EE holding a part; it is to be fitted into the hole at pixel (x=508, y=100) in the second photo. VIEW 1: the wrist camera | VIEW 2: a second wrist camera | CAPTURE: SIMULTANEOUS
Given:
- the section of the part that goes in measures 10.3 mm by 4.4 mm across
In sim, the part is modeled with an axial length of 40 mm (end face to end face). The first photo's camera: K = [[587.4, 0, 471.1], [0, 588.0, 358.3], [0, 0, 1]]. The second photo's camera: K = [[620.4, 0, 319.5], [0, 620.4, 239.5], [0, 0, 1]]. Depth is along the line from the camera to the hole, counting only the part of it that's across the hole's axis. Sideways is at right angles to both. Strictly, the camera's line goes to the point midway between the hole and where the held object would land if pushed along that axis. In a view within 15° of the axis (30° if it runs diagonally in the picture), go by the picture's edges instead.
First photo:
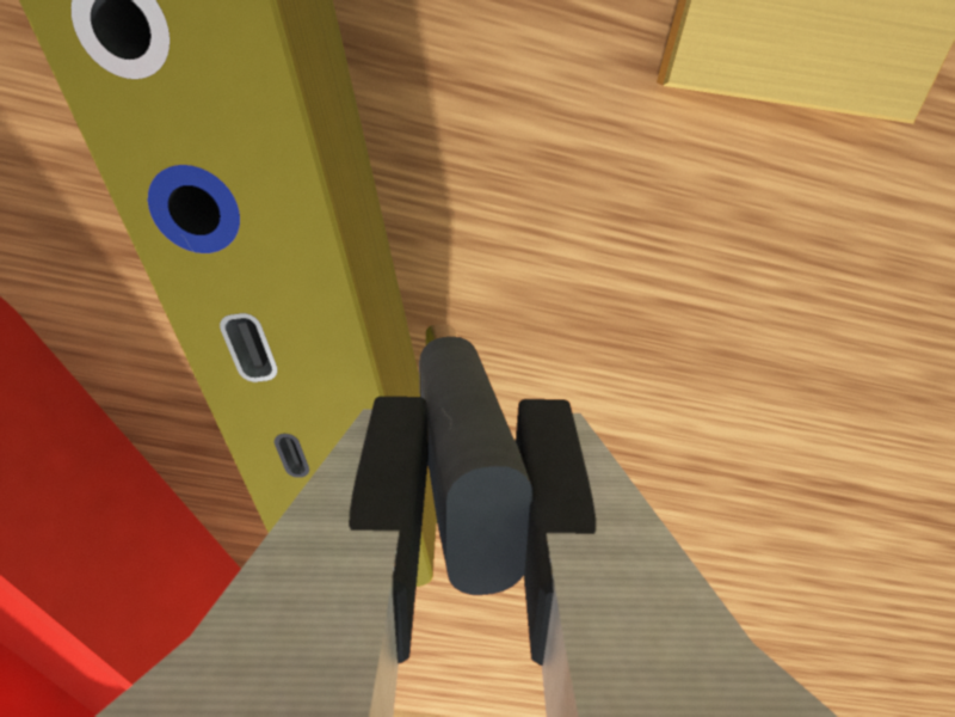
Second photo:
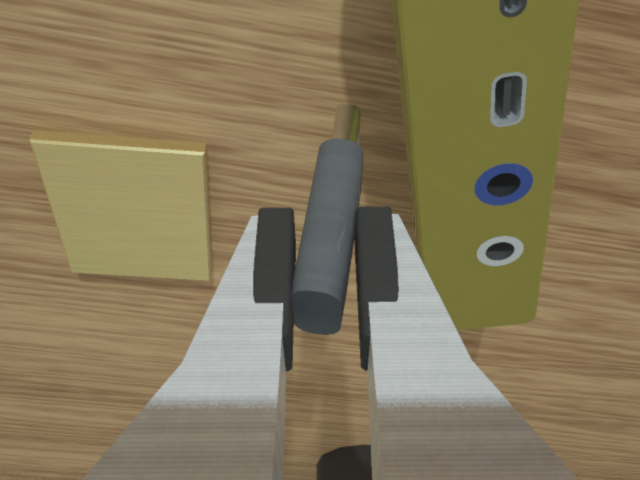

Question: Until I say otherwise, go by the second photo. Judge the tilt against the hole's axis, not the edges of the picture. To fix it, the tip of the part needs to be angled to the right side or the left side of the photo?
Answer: It needs to be angled to the left side.
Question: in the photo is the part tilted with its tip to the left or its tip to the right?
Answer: right
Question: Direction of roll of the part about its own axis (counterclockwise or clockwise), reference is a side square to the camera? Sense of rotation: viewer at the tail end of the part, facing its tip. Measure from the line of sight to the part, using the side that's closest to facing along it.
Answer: counterclockwise
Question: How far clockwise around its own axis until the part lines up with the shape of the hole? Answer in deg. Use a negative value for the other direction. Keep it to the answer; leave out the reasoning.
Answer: -10
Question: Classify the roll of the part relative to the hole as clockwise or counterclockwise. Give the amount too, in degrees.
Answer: clockwise, 10°
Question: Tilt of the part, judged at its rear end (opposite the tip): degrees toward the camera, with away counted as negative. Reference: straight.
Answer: -5°
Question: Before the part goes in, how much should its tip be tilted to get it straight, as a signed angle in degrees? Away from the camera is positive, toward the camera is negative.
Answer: +5°
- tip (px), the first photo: [440, 356]
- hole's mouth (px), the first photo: [249, 348]
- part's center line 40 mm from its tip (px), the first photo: [488, 532]
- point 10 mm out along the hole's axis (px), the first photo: [226, 384]
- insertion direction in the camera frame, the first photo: [0.00, -0.52, 0.85]
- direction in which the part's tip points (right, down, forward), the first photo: [-0.15, -0.40, 0.90]
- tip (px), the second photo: [348, 123]
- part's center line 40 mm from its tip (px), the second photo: [316, 312]
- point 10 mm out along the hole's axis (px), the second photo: [519, 133]
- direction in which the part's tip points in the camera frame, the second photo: [0.15, -0.82, 0.55]
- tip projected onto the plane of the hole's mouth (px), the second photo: [347, 110]
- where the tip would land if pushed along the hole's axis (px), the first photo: [441, 342]
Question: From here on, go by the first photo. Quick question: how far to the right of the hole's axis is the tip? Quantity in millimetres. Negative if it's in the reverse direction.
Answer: +27.5
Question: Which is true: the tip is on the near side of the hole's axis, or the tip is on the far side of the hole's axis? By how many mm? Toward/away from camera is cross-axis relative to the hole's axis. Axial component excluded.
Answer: near side, 13.0 mm
